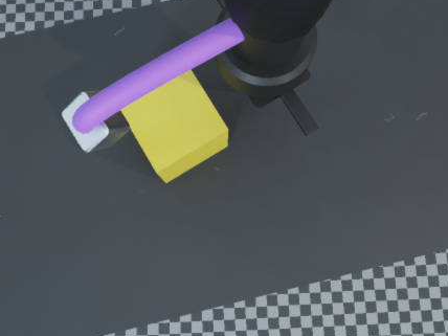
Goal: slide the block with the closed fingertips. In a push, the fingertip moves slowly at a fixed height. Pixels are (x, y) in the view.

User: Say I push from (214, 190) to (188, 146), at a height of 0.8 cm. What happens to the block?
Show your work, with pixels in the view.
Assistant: In the view, it goes mostly up.
The center of mass is at (175, 126). Projected to the push's height, it's at (178, 133).
The push's line passes through the center of mass.
Pushing up, through the center of mass, slides it with almost no turn.
Answer: It slides along with almost no turn.
